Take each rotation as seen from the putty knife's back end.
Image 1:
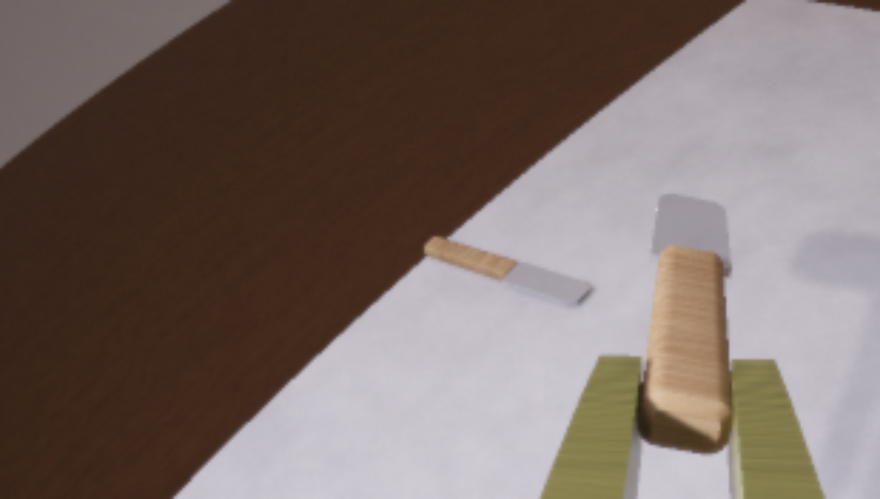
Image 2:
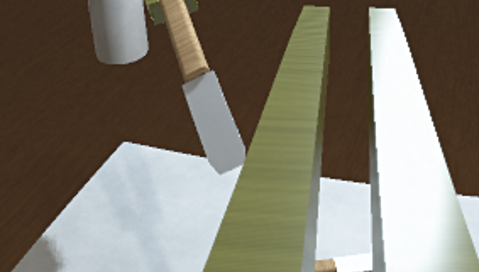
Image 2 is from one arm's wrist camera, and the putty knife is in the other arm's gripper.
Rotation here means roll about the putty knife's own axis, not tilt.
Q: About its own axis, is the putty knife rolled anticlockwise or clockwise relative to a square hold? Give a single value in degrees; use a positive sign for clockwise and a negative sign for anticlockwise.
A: 9
